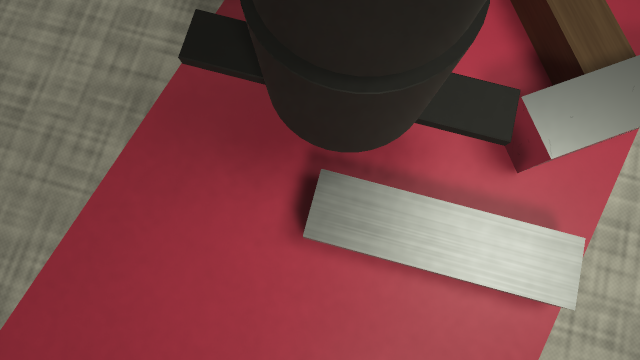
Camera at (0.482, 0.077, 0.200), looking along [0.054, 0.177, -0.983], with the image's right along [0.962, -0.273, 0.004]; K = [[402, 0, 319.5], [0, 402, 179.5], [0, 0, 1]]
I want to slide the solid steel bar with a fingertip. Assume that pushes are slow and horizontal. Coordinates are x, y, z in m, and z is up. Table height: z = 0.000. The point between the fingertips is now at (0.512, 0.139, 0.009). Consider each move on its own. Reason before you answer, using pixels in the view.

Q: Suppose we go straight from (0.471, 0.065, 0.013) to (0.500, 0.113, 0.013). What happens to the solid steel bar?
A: Center of mass: (438, 238)
Path: (300, 288) to (332, 170)
Looking along the push, its line passes 0.056 m left of the center of mass.
Pushing on the left turns it clockwise.
Answer: It slides, and turns clockwise by about 30° (seen from above).

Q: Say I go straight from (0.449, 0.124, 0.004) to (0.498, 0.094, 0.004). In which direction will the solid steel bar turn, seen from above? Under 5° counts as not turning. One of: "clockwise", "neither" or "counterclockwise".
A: Center of mass: (438, 238)
Path: (226, 182) to (339, 212)
The line of the push goes through the center of mass.
That leaves almost no lever to turn it.
Answer: neither

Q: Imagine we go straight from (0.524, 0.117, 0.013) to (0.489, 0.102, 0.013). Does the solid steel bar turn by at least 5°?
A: Center of mass: (438, 238)
Path: (378, 149) to (316, 199)
Looking along the push, its line passes 0.050 m right of the center of mass.
Pushing on the right turns it counterclockwise.
Answer: Yes

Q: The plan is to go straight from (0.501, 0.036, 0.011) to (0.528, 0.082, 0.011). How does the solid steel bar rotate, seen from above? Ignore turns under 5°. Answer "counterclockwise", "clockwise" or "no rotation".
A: Center of mass: (438, 238)
Path: (383, 333) to (409, 218)
Looking along the push, its line passes 0.016 m left of the center of mass.
Pushing on the left turns it clockwise.
Answer: clockwise
